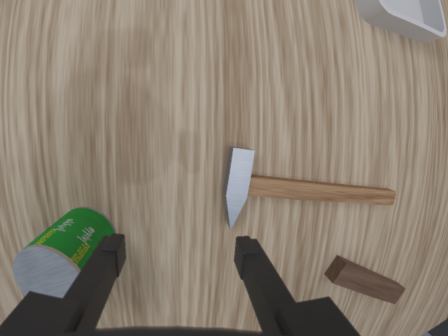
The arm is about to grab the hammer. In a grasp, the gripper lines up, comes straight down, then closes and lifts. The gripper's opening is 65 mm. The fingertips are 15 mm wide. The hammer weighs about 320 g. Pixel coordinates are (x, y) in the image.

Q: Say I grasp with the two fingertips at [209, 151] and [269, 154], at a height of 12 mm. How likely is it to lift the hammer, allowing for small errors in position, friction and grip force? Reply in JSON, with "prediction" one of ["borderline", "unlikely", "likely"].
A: {"prediction": "likely"}
